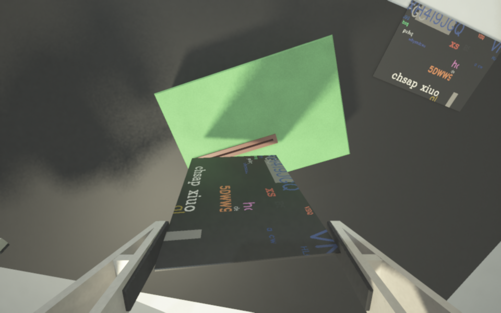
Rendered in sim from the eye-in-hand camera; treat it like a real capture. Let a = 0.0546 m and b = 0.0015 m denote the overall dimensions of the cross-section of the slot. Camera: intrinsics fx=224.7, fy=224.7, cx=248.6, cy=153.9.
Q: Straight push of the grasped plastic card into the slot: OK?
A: No. Swing the grasped plastic card's back end 4.5 degrees left and 2.1 degrees farther from the camera, pivoting on its leading end. Turn it 17.3 degrees counterclockwise, as seen from its back end. Then slide it straight in.
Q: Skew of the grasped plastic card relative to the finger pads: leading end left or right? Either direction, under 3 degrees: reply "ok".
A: Left
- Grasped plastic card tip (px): (234, 156)
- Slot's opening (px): (234, 151)
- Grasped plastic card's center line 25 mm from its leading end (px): (237, 173)
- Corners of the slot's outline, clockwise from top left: (198, 161), (271, 139), (272, 141), (199, 163)
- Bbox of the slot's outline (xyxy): [198, 139, 272, 163]
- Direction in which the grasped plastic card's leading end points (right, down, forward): [-0.12, -0.34, 0.93]
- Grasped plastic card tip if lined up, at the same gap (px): (234, 156)
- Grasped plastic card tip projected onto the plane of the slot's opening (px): (235, 151)
